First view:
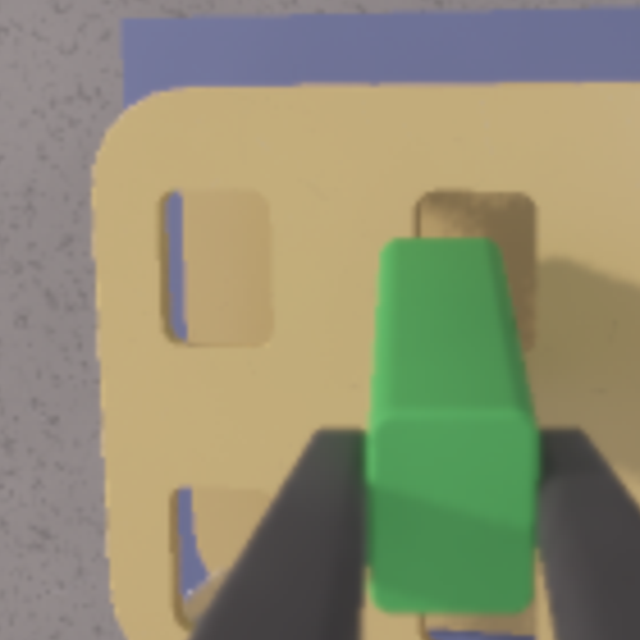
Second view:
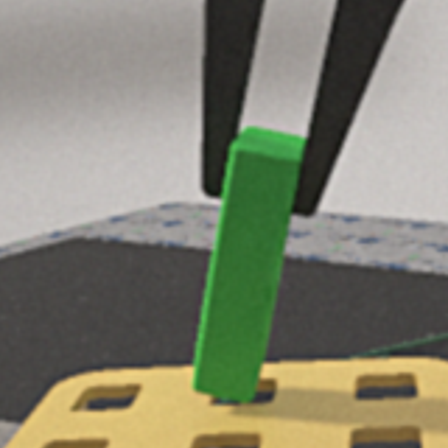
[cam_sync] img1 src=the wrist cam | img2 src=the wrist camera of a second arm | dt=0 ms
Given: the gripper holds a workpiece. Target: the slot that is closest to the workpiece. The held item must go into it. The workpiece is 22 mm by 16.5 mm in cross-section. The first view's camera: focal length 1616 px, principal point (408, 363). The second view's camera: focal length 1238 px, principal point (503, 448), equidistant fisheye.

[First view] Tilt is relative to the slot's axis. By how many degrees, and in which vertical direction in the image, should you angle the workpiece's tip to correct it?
9° down
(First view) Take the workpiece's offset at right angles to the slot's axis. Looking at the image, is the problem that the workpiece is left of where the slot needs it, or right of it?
It's left of it.
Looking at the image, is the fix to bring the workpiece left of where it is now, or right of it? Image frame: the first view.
The fix is to bring it right.
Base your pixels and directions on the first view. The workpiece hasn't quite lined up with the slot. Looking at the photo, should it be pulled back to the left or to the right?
It should be pulled back to the right.
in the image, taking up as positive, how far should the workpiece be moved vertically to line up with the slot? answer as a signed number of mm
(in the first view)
+5.2 mm
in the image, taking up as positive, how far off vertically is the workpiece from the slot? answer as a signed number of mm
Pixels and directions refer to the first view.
-5.2 mm
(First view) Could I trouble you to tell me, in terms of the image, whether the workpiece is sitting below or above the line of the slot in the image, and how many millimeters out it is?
Below, 5.2 mm
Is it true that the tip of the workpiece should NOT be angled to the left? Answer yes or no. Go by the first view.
yes
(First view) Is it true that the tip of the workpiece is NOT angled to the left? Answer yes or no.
no
